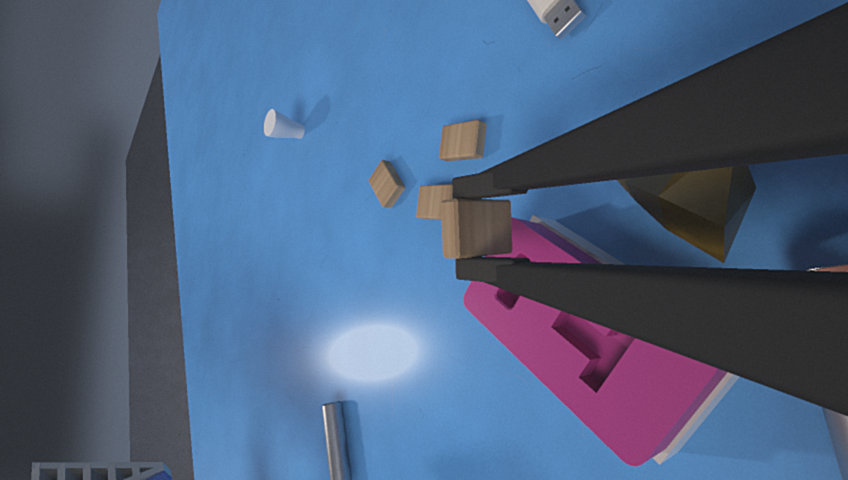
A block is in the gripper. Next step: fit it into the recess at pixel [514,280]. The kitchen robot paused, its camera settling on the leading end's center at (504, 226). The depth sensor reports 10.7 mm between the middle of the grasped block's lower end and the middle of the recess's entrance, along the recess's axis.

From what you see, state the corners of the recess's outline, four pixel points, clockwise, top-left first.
(518, 251), (536, 264), (510, 310), (493, 295)
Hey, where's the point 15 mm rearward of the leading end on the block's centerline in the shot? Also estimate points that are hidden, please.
(469, 228)
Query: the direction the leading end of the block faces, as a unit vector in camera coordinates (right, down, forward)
[0.79, -0.05, 0.61]
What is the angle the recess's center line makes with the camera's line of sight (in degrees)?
35
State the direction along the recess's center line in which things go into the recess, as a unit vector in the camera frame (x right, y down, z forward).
[0.73, 0.10, 0.68]
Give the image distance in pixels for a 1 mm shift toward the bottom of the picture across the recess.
3.1
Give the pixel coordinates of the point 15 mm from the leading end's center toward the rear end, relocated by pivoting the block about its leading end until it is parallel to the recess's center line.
(473, 220)
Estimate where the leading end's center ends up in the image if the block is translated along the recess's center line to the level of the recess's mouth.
(524, 230)
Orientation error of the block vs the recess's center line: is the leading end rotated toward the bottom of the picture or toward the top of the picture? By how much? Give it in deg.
9° up
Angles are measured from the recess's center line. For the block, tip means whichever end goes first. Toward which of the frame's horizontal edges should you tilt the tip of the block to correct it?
Toward the bottom edge
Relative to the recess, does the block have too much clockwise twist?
No.
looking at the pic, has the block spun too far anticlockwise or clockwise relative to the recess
anticlockwise
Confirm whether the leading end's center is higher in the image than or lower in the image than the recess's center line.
higher
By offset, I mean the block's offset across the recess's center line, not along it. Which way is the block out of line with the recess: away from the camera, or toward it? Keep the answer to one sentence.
It is out of line toward the camera.
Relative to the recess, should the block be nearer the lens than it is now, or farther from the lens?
Farther
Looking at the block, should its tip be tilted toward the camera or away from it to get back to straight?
away
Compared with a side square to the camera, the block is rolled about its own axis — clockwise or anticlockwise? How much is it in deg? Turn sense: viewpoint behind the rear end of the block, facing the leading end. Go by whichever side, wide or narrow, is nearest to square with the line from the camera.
0°
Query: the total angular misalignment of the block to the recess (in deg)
10
